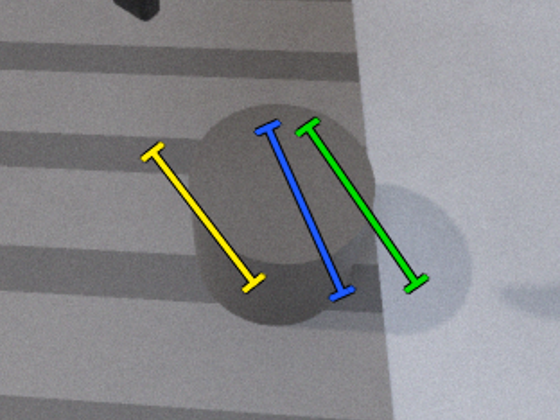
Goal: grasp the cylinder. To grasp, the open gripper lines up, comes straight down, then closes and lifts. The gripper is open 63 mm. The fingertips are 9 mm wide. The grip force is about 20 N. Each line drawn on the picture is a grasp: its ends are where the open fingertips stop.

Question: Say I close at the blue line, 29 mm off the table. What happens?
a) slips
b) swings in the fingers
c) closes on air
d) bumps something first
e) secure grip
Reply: e
